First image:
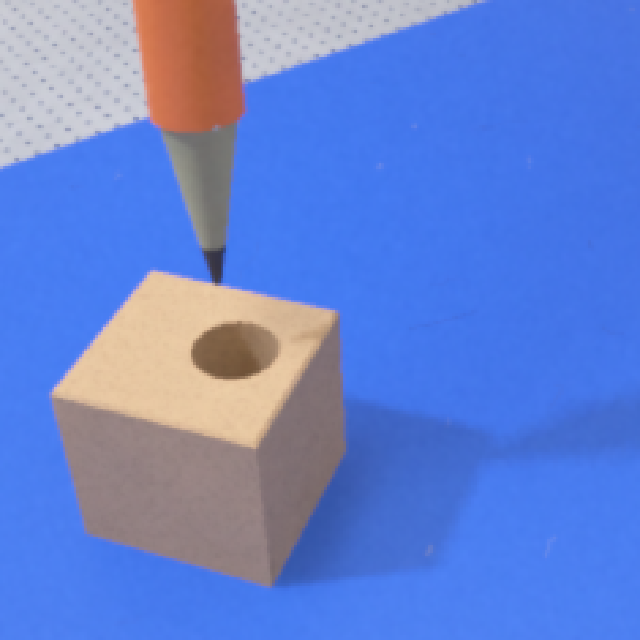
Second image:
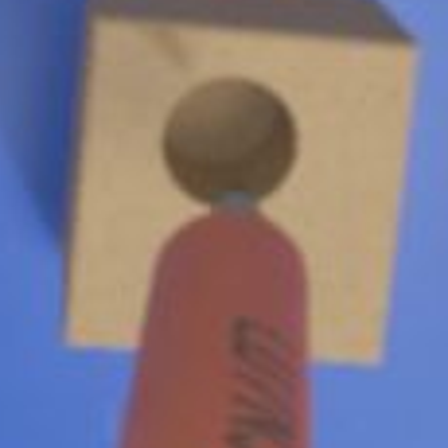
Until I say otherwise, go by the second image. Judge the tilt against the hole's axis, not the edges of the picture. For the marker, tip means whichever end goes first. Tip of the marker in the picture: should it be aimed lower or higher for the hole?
lower

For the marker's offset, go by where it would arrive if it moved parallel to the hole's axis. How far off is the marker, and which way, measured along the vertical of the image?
2.1 mm toward the bottom

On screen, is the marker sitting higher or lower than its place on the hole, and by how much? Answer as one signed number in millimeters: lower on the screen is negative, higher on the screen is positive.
-2.1 mm

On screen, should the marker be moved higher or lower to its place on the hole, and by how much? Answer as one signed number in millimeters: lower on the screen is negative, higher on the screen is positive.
+2.1 mm

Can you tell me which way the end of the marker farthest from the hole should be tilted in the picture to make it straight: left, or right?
Right
